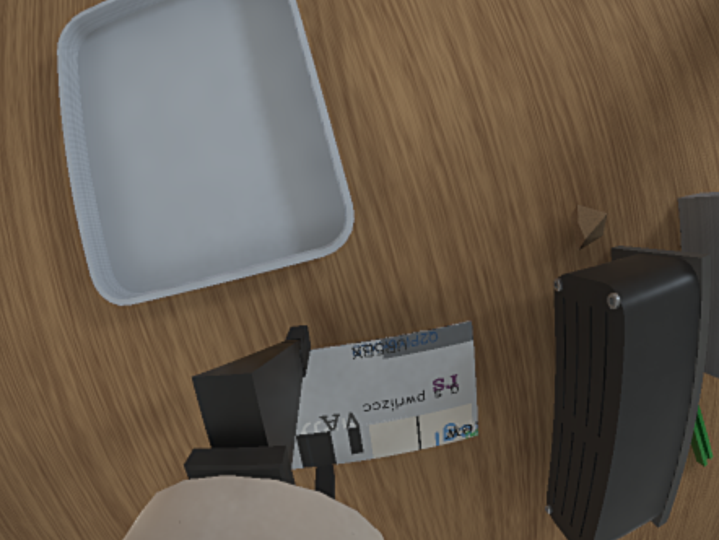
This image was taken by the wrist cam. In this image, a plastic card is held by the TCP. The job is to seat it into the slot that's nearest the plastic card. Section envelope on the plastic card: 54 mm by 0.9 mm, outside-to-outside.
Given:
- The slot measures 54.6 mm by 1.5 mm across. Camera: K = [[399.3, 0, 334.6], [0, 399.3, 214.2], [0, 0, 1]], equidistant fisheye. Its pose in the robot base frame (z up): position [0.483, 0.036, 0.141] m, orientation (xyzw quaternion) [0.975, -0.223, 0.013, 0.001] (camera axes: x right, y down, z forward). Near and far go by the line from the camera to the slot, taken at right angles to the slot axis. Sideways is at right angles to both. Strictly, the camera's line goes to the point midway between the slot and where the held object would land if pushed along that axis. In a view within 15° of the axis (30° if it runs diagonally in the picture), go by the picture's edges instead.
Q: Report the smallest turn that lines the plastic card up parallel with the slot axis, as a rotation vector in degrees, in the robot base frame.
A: [0, 0, 0]

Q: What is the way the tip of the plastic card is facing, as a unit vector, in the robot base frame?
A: [0.96, -0.30, -0.01]

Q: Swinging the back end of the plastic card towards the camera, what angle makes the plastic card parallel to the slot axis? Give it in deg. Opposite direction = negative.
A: 0
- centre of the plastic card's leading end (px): (475, 381)
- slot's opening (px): (564, 355)
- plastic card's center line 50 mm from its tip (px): (355, 406)
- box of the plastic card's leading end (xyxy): [471, 323, 478, 432]
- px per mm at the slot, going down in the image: 2.2
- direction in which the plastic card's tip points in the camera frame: [0.99, -0.15, 0.03]
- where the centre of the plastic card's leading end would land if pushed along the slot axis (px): (564, 355)
